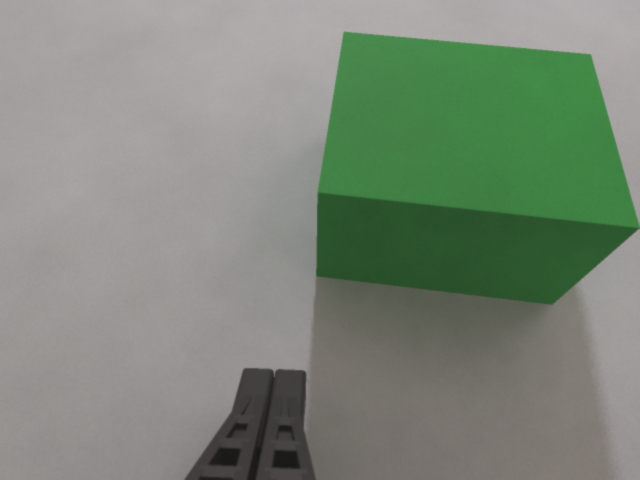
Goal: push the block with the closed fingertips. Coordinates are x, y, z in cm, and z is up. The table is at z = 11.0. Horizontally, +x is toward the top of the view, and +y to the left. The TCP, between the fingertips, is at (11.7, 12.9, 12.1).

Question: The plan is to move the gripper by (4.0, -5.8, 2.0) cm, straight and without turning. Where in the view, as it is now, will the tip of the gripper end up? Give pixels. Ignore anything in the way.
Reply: (517, 195)

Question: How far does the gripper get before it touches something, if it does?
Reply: About 5.0 cm
